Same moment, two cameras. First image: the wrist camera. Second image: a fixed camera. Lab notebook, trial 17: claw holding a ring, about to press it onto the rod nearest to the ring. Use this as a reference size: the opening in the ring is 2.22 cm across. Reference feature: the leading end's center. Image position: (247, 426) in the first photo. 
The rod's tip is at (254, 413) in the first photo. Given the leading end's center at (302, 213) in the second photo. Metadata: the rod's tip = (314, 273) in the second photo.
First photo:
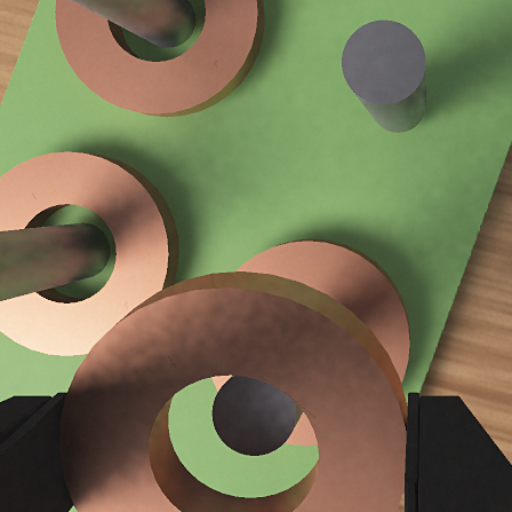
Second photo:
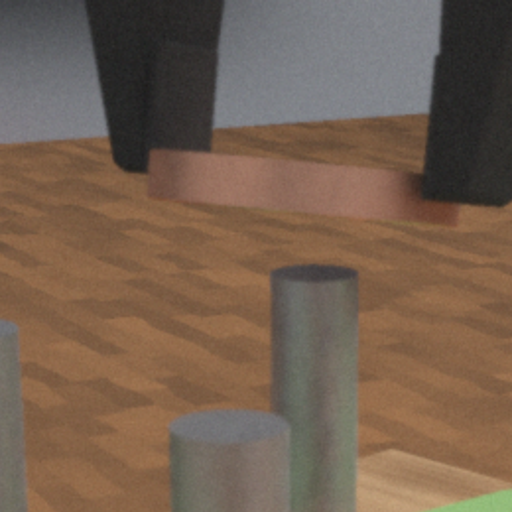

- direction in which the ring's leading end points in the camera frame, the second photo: [-0.09, 0.98, 0.17]
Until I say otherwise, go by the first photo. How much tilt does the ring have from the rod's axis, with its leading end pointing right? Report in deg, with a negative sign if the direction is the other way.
0
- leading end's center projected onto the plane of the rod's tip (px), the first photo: (262, 406)
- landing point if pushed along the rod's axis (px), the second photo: (302, 273)
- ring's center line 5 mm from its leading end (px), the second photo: (305, 178)
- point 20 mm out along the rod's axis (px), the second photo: (314, 136)
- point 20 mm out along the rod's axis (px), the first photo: (213, 466)
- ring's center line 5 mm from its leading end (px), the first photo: (237, 446)
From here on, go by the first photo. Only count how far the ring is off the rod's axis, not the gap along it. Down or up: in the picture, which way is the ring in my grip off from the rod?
up
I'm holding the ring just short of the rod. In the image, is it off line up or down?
up
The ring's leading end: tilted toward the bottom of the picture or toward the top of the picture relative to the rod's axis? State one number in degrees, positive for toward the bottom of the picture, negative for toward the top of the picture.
-11
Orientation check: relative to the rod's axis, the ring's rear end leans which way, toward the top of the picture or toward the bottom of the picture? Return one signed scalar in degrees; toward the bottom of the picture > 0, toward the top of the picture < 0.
11
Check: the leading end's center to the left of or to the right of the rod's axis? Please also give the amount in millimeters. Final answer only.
1 mm right
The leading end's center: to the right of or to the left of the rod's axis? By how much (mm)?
1 mm right
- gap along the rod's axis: 9 mm
